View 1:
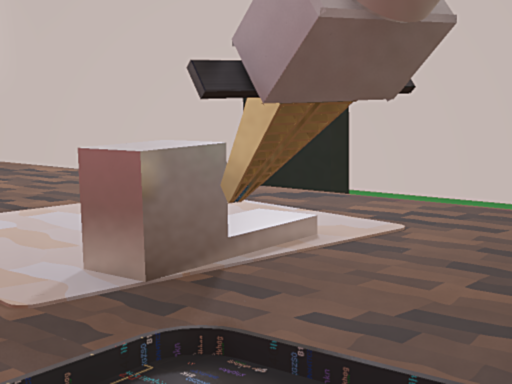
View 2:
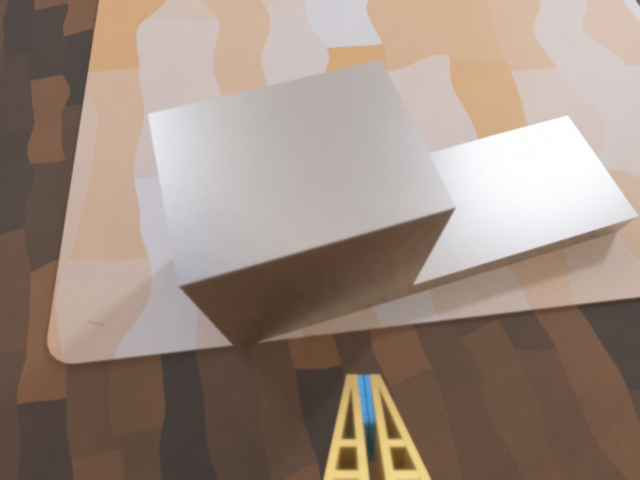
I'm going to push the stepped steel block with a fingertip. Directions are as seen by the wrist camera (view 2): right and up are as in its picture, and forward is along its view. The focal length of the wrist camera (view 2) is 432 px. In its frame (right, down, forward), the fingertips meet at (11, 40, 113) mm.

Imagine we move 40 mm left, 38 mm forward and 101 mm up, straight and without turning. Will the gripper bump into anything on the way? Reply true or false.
true

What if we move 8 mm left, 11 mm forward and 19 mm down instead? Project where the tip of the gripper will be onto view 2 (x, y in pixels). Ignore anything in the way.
(330, 444)

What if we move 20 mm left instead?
(284, 393)

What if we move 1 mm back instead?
(363, 396)

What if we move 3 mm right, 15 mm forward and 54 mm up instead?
(368, 191)

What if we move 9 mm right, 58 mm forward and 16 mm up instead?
(370, 301)
